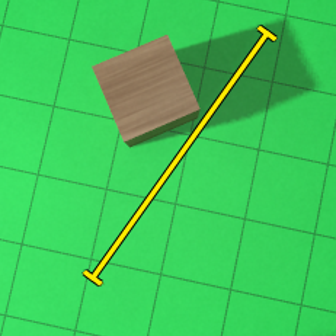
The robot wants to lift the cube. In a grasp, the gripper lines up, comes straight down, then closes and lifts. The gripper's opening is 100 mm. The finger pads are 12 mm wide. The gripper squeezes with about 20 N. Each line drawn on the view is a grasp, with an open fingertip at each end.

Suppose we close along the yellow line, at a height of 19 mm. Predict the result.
A finger catches its edge, and pushes it aside.
